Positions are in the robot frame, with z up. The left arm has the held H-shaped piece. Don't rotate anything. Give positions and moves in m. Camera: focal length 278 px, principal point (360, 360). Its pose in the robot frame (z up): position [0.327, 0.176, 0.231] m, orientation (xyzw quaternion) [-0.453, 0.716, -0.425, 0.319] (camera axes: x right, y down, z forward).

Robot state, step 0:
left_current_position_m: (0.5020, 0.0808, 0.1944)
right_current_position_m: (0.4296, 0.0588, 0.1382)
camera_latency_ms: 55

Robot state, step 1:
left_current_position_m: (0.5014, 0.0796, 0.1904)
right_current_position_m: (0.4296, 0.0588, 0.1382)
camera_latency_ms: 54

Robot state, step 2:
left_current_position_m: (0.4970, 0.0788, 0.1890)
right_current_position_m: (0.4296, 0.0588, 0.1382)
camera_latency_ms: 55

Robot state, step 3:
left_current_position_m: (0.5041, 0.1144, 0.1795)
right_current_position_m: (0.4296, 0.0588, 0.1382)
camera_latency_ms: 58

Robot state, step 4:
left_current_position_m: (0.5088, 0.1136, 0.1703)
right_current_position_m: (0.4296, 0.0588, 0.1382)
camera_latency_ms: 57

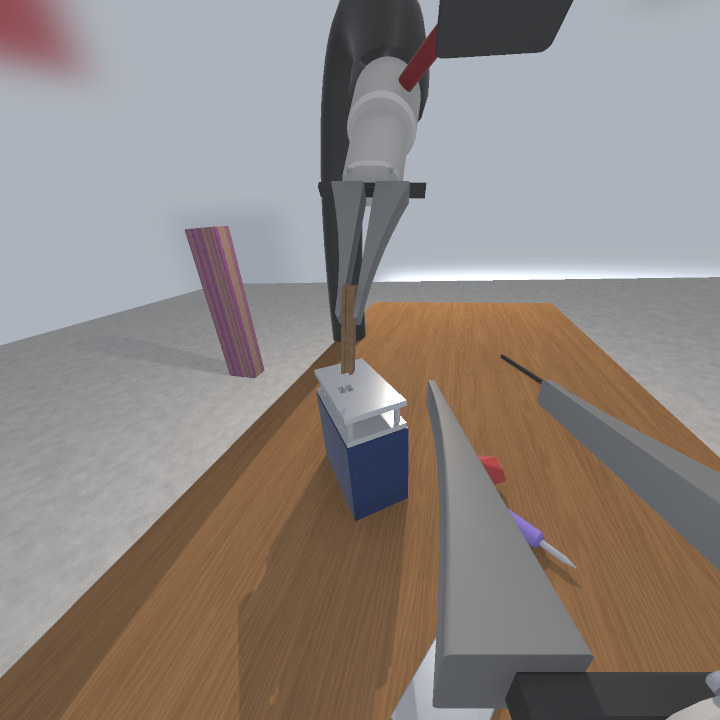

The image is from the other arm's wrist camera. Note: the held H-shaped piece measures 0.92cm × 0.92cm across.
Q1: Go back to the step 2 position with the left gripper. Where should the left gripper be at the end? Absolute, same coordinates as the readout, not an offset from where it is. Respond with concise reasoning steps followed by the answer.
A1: Now at (0.5088, 0.1136, 0.1703)
Move by (-0.0118, -0.0348, 0.0187)
x: 0.5088 - 0.0118 = 0.4970
y: 0.1136 - 0.0348 = 0.0788
z: 0.1703 + 0.0187 = 0.1890
So: (0.4970, 0.0788, 0.1890)
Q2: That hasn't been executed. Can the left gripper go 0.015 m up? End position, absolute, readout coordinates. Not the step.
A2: (0.5088, 0.1136, 0.1853)
